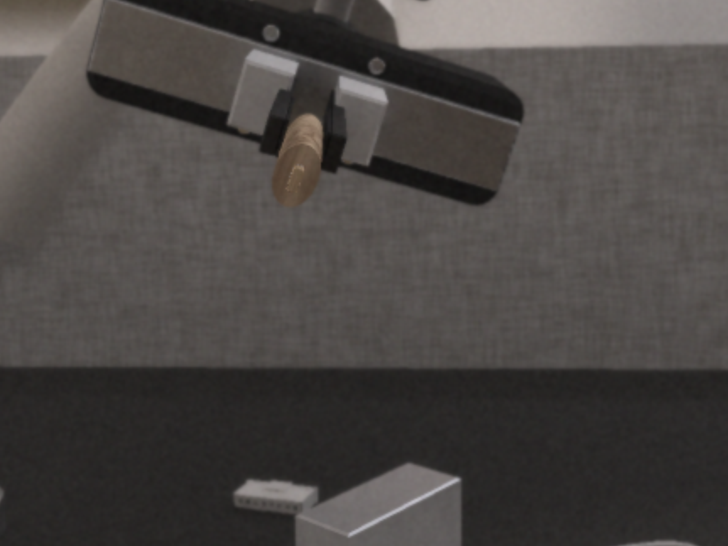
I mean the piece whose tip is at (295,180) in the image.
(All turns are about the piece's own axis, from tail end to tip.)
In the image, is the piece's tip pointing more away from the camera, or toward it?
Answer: toward

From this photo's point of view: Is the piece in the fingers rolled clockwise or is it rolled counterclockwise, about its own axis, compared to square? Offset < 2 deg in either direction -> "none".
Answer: clockwise
